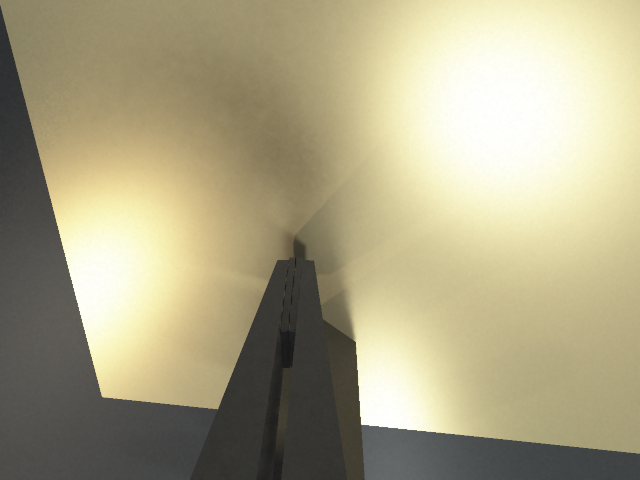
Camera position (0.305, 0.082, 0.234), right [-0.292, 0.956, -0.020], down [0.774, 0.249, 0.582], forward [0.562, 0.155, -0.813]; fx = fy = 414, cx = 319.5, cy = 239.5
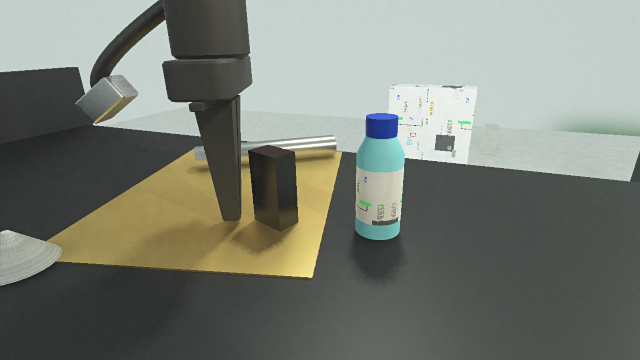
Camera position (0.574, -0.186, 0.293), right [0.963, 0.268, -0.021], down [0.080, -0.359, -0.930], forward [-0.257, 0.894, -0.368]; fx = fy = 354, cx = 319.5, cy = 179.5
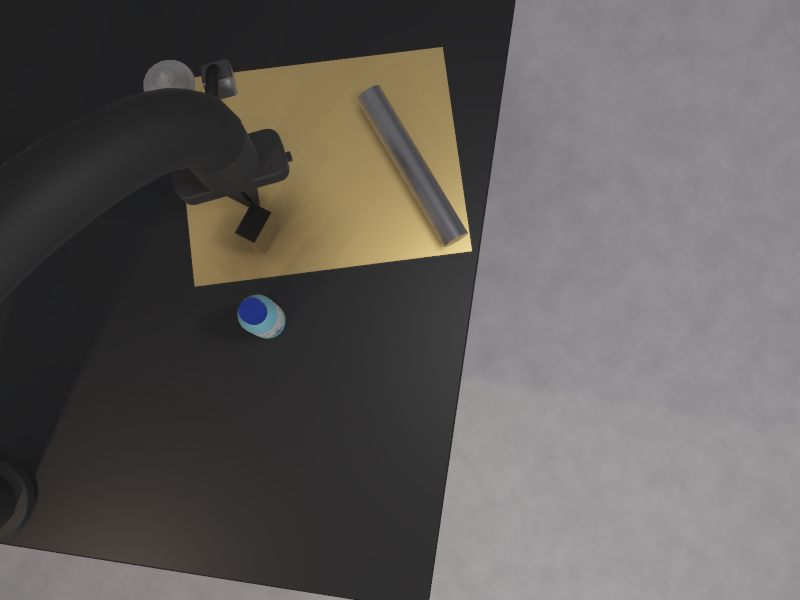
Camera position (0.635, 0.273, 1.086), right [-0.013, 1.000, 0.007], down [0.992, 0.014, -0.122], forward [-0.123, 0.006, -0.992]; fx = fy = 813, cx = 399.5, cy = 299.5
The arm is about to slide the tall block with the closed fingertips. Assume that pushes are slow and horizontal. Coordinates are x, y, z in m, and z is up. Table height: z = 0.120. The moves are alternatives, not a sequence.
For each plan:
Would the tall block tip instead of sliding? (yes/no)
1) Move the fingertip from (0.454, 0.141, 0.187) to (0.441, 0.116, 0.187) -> yes
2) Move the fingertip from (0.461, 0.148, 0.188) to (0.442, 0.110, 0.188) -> yes
